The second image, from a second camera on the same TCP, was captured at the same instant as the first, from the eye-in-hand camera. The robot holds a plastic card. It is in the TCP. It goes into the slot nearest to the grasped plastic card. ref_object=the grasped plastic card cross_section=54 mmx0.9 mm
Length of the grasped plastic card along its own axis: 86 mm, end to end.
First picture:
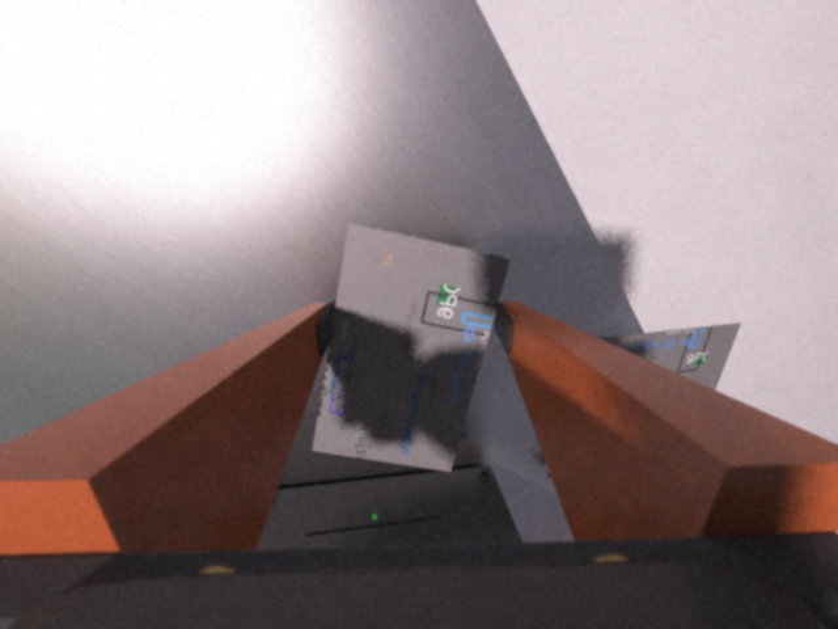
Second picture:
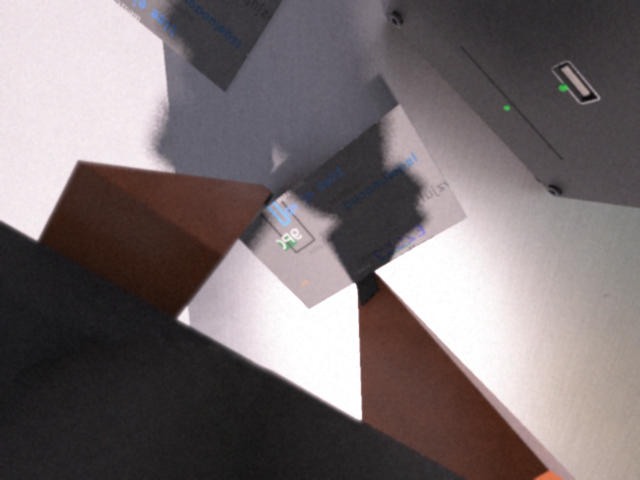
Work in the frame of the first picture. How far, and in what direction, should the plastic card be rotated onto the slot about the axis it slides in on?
8 degrees counterclockwise
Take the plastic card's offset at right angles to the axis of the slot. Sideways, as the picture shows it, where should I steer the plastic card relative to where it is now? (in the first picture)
Further left
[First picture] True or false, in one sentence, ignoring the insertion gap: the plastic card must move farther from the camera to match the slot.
False, it must not move farther from the camera.
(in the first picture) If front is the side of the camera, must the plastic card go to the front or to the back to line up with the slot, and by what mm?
To the front, 4 mm.
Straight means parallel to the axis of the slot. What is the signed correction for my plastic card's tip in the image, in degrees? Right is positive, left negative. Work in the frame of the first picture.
11°
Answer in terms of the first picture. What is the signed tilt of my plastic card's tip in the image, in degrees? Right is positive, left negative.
-11°
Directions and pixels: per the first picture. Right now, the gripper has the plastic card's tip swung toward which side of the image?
Left
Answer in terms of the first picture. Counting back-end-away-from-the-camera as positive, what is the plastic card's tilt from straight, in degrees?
7 degrees
